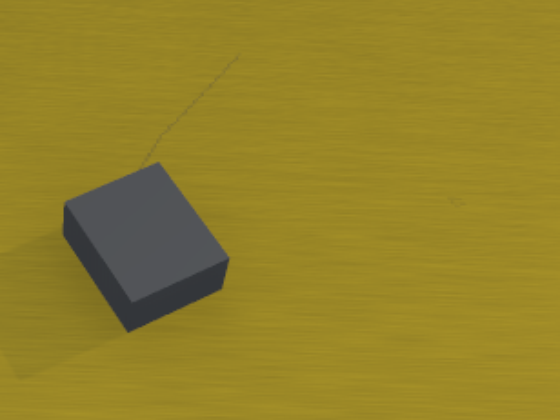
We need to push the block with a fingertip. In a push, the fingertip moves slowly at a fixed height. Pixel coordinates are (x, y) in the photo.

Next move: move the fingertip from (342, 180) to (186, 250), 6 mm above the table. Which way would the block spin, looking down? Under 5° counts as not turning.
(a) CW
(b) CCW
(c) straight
a
